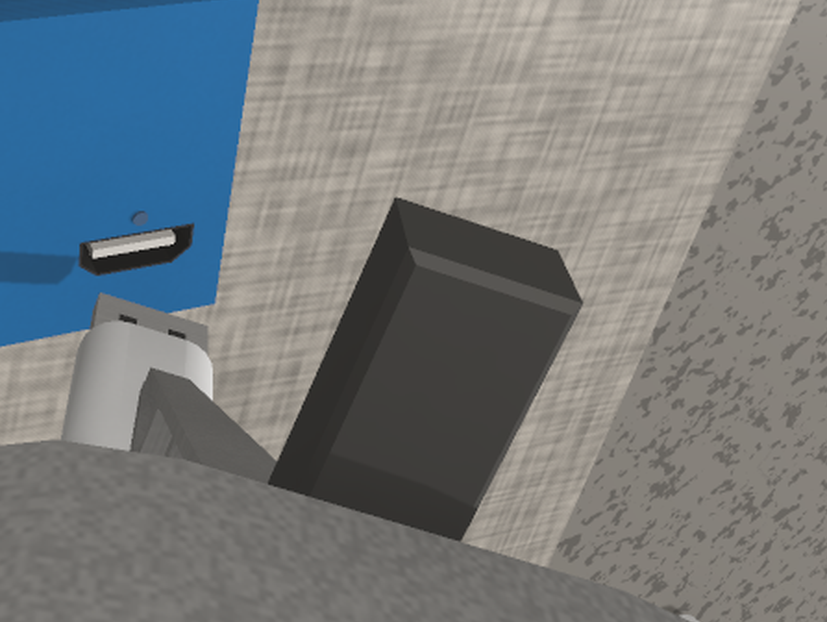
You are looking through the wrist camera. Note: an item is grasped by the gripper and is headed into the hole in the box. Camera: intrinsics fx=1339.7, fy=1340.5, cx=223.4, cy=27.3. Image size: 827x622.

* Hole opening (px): (136, 251)
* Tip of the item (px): (148, 323)
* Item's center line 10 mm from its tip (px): (143, 370)
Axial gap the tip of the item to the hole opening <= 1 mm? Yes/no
No
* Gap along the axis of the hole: 10.2 mm
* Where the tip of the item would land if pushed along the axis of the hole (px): (121, 270)
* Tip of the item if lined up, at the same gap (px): (164, 302)
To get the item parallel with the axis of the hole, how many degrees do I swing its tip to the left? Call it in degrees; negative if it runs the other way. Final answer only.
+17
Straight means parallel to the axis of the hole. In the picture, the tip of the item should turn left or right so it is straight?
left
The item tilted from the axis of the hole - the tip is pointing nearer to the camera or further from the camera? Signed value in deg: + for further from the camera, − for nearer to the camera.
+20
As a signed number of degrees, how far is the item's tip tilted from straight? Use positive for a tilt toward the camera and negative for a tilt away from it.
-20°
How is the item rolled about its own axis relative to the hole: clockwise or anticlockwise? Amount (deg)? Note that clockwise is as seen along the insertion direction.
15 degrees clockwise
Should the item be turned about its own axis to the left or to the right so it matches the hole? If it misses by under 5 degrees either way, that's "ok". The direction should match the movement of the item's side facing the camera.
Left
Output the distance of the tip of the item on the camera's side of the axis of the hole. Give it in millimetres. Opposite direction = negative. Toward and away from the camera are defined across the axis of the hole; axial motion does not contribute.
-1.8
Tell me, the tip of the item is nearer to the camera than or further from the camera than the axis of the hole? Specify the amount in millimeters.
1.8 mm further
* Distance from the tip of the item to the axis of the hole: 3.4 mm
